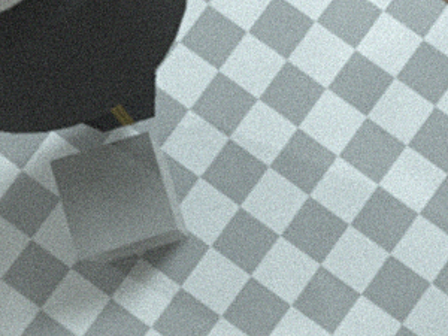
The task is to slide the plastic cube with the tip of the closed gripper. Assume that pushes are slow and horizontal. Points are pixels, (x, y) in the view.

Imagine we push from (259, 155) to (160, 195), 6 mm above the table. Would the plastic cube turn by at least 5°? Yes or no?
No
